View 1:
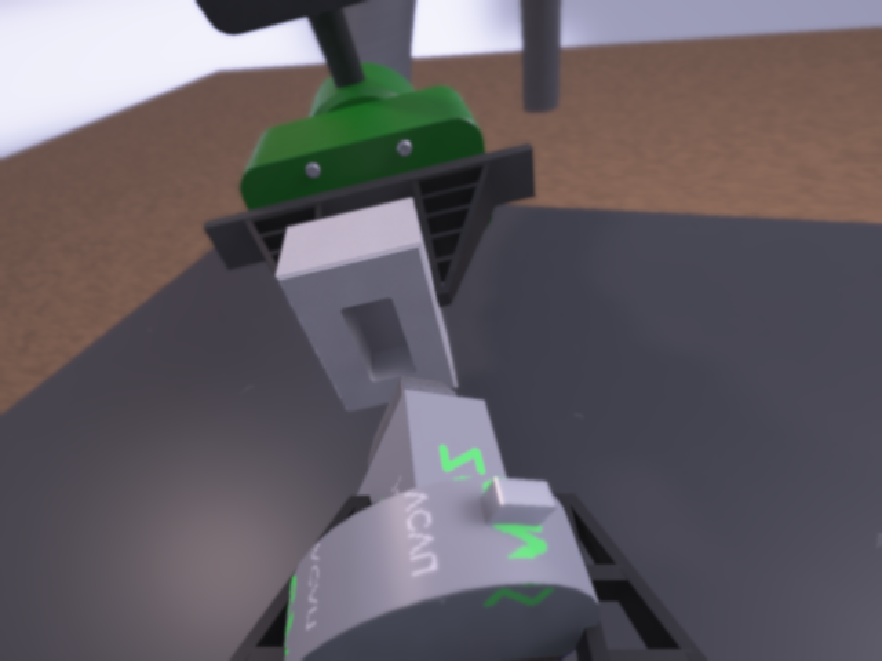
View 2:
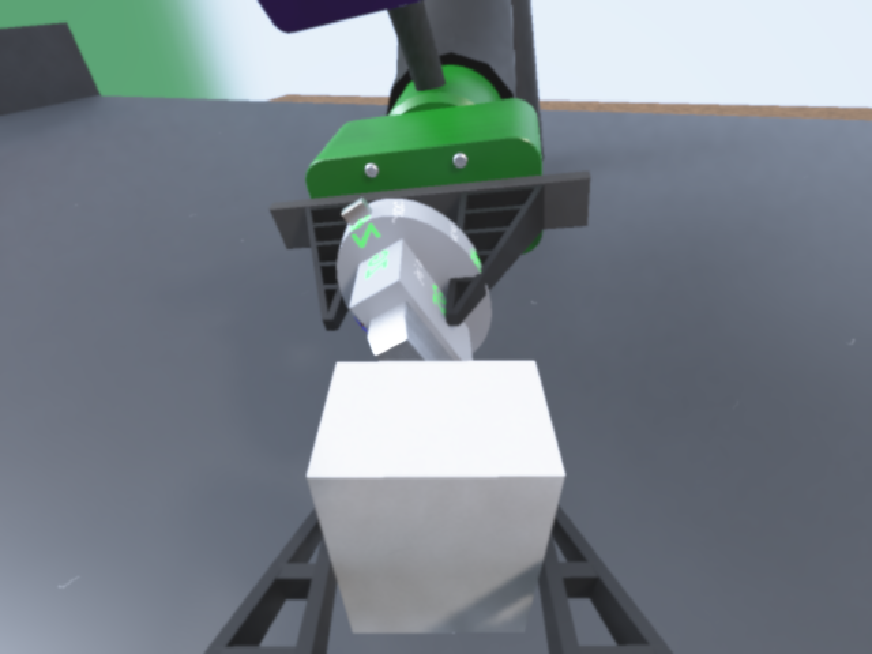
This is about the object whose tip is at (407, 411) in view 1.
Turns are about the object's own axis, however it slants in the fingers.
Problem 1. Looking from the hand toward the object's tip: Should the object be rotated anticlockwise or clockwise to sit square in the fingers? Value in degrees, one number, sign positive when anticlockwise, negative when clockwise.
+23

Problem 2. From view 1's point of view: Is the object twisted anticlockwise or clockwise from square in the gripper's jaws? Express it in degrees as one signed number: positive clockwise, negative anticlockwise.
+23

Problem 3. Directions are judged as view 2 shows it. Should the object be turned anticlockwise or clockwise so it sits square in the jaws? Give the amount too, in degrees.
Clockwise, 23 degrees

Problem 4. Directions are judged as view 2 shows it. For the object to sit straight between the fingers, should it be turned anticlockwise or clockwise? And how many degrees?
Clockwise, 23 degrees
